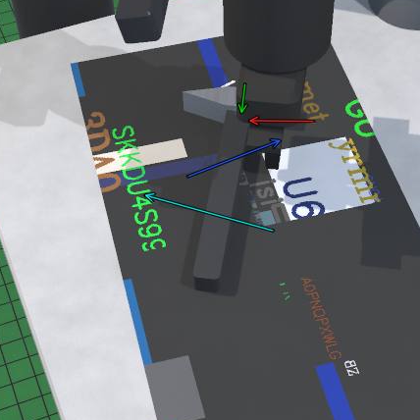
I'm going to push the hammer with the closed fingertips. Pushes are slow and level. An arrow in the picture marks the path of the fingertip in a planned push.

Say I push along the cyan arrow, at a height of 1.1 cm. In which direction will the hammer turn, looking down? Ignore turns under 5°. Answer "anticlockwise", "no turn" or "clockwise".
clockwise
